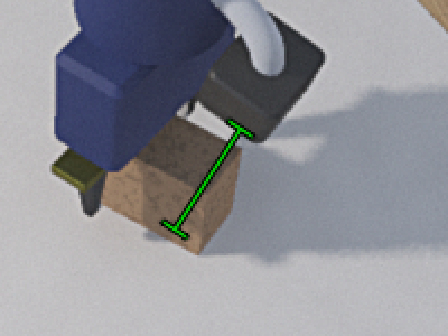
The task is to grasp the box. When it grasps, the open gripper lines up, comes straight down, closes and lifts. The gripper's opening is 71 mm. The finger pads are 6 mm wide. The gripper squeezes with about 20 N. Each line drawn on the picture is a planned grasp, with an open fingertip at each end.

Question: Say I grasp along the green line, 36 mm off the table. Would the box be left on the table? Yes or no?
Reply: No
